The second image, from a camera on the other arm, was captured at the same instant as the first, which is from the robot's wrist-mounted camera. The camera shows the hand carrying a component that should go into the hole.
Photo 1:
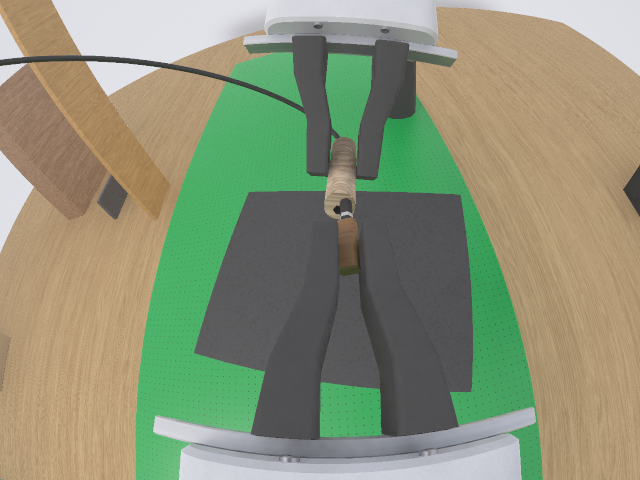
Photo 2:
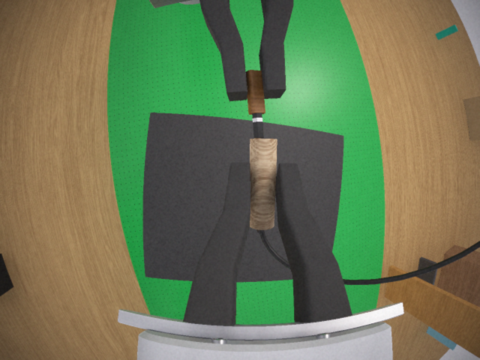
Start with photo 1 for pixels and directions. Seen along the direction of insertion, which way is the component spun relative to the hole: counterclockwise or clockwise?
It's spun counterclockwise.
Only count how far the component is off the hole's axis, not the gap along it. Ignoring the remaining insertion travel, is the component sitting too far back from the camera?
No.
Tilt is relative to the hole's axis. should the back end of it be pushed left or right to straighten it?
left
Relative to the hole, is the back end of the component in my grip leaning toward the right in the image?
Yes
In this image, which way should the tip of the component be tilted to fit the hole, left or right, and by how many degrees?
Right, 5 degrees
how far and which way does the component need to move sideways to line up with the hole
2.5 mm left
